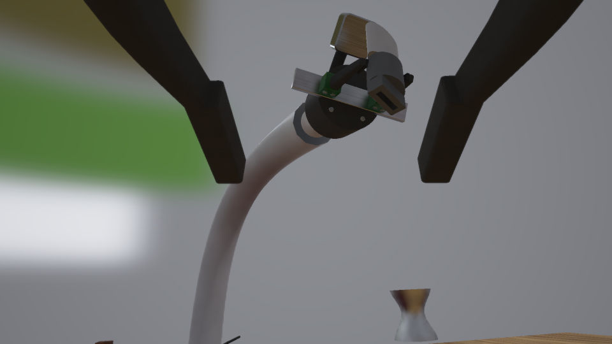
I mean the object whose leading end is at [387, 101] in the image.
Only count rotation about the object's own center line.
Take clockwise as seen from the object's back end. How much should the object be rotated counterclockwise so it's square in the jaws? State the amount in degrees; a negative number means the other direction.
-26.9
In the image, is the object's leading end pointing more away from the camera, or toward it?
toward
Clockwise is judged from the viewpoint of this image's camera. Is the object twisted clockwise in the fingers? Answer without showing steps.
yes
